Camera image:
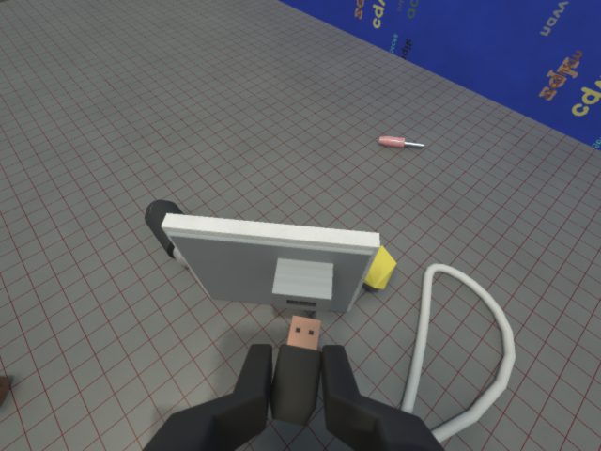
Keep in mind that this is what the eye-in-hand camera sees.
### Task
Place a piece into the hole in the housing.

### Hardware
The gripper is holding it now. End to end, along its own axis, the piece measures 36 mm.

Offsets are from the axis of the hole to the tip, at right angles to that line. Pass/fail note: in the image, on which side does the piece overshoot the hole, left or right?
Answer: Right
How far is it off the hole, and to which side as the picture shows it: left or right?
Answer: 2.9 mm to the right
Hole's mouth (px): (301, 303)
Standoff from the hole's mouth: 6.3 mm
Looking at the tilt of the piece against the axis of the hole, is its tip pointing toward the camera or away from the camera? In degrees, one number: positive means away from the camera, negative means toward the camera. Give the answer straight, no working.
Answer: -0.9
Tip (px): (306, 318)
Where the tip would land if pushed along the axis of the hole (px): (308, 304)
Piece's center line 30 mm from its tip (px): (292, 401)
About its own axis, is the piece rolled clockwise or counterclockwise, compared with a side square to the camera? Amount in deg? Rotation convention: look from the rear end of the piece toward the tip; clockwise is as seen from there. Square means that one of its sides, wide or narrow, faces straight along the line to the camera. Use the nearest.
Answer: Counterclockwise, 1.3°
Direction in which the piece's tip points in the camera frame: [0.18, -0.82, 0.54]
